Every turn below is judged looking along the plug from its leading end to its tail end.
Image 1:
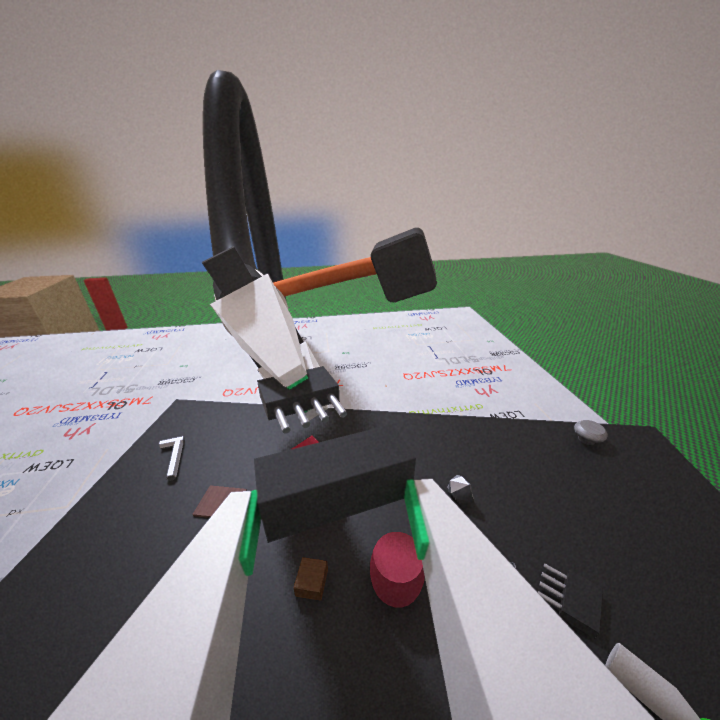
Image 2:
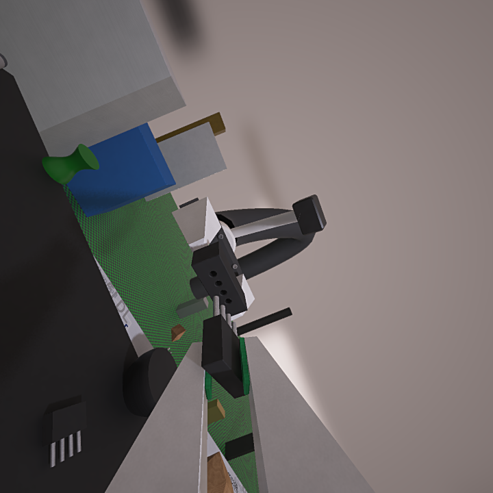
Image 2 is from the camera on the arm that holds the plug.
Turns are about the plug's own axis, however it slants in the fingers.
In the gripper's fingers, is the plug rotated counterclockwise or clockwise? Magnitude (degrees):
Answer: 22 deg clockwise
